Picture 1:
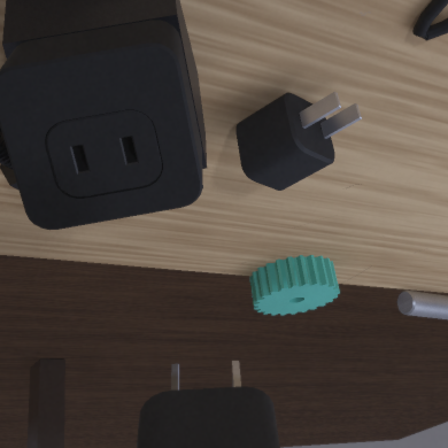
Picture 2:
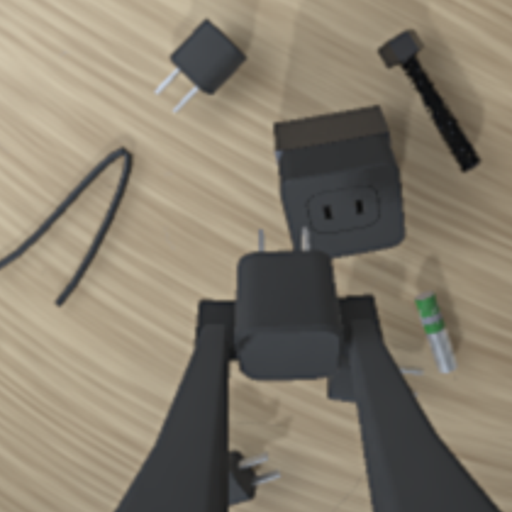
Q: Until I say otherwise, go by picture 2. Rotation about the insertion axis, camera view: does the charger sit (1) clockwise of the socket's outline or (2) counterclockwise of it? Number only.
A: 1
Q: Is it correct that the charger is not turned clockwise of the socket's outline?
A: No
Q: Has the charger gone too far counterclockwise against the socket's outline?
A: No
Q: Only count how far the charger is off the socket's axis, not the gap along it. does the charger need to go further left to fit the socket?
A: no
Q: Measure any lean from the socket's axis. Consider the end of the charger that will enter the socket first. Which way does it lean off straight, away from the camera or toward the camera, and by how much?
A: Toward the camera, 2°
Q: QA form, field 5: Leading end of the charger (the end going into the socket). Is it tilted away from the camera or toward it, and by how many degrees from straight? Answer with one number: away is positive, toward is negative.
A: -2°
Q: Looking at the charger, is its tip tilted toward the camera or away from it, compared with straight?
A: toward
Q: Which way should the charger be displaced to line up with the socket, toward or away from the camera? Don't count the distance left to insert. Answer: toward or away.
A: away
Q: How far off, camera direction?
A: 31.9 mm too close to the camera.
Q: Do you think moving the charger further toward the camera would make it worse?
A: Yes
